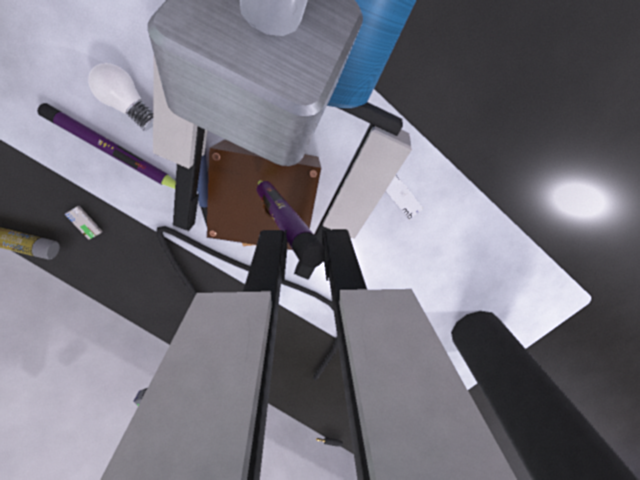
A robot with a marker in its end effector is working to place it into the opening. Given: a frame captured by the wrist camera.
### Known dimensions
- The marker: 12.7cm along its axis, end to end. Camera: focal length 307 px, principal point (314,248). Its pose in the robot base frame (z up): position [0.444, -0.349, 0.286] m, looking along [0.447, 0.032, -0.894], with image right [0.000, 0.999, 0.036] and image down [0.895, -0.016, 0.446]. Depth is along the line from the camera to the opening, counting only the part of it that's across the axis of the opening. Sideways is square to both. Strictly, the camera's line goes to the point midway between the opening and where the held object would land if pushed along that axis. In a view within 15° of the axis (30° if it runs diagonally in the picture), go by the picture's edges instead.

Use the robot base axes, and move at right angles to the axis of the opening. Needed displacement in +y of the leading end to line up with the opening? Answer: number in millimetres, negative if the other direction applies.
7.5
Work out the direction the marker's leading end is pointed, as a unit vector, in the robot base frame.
[0.00, -0.29, -0.96]
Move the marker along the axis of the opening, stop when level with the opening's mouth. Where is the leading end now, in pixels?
(260,178)
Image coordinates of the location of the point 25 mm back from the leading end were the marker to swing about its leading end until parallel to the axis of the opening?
(254,190)
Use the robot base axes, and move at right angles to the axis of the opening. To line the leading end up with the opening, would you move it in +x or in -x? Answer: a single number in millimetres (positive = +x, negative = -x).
24.4
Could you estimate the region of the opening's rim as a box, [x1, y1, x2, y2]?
[264, 201, 279, 216]
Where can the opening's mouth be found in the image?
(271,208)
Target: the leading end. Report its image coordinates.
(259,181)
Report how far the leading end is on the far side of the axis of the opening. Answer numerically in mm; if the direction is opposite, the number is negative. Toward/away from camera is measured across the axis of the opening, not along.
-19.5
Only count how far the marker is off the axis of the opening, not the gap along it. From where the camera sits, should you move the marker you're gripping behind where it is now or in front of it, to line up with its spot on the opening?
Behind
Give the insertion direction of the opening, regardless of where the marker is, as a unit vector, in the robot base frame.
[0.00, 0.00, -1.00]
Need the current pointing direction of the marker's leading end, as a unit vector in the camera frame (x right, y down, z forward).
[-0.33, -0.43, 0.84]
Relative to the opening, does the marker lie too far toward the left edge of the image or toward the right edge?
It lies too far toward the left edge.
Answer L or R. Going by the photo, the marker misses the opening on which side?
L
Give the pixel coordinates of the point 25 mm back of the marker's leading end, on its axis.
(265,189)
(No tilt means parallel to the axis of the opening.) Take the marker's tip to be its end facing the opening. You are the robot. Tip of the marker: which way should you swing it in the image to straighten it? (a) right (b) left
a
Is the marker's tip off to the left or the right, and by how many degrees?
The left, 15.8°
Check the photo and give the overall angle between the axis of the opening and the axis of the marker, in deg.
17.0°
